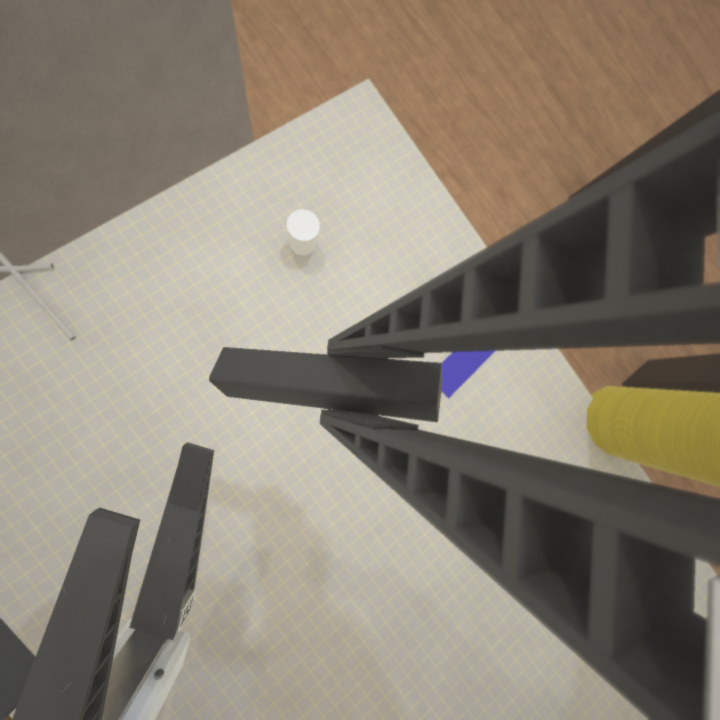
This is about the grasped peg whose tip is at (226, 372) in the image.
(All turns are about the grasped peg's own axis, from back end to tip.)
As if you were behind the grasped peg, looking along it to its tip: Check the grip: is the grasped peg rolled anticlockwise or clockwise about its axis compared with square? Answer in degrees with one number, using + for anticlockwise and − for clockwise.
-27
